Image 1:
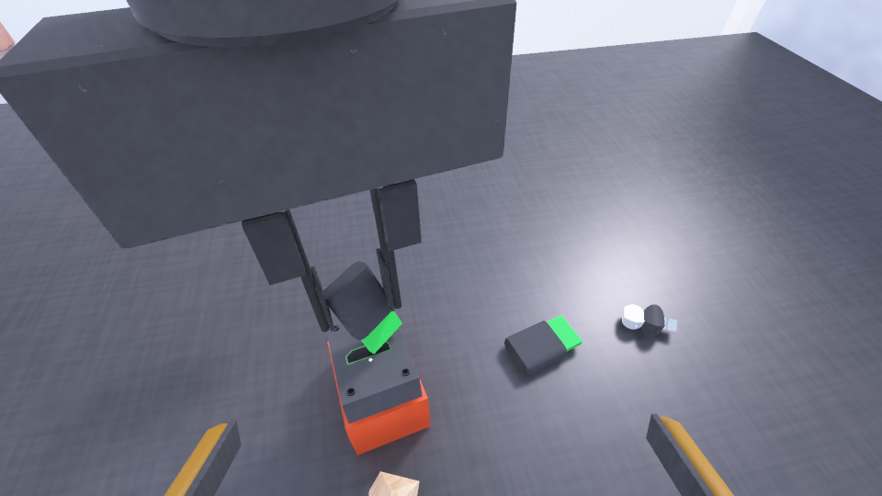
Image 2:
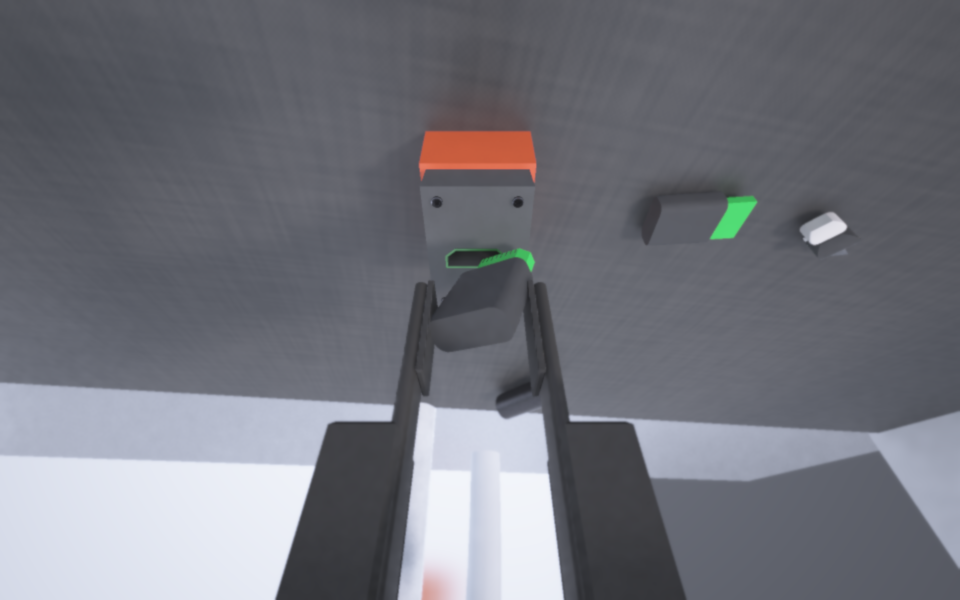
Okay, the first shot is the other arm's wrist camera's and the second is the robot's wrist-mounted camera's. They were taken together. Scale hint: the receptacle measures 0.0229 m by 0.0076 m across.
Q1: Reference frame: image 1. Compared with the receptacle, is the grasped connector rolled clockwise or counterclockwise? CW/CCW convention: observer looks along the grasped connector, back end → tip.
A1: Counterclockwise
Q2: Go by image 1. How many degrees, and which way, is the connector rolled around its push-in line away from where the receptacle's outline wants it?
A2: 26.9° counterclockwise.
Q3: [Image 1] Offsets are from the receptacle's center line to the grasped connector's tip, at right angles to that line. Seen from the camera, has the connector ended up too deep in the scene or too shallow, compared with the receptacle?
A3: Too deep
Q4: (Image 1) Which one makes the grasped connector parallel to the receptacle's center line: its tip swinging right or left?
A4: Left
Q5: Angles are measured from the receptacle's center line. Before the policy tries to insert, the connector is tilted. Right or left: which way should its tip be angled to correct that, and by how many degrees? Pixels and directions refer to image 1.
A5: Left, 16.8 degrees
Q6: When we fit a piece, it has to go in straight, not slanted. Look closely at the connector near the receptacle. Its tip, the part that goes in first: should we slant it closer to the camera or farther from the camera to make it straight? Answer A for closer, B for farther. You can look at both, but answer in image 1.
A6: B
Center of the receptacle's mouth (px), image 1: (367, 351)
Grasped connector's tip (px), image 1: (384, 336)
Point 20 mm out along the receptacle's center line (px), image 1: (360, 325)
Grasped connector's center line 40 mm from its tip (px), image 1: (348, 285)
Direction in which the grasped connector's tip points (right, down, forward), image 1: [0.38, 0.75, 0.55]
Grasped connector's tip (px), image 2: (504, 261)
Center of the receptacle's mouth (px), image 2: (476, 258)
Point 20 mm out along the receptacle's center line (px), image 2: (475, 290)
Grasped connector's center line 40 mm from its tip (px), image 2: (472, 323)
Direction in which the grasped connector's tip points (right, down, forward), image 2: [0.28, -0.52, 0.80]
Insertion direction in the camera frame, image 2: [0.00, -0.65, 0.76]
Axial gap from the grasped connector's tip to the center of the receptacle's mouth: 4.9 mm
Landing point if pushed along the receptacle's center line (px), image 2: (503, 254)
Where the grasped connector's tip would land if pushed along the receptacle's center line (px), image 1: (386, 342)
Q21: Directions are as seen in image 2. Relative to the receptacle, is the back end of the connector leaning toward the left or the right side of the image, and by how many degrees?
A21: Toward the left side, 16.1 degrees
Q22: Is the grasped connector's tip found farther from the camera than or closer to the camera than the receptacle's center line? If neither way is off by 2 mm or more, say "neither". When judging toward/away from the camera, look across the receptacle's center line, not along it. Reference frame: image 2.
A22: neither
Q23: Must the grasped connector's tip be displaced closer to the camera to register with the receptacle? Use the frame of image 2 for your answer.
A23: No
